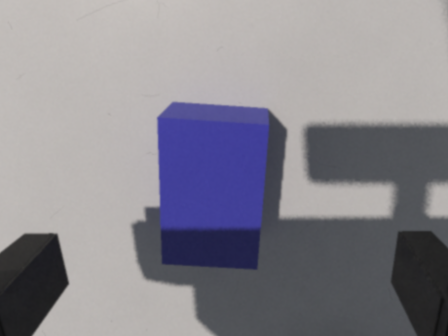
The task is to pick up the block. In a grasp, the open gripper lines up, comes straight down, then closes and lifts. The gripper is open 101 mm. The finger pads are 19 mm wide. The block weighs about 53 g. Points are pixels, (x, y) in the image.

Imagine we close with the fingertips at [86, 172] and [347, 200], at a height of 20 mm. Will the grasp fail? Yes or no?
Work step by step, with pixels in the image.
Way in: clear.
The fingers overlap it by 4 mm from their tips.
Width at the pads: 39 mm
Once gripped, the pads press on it head-on.
Weight: about 53 g
Center of mass: [215, 185], 4 mm horizontally from the middle of where it's gripped
The pads can hold that.
Answer: No
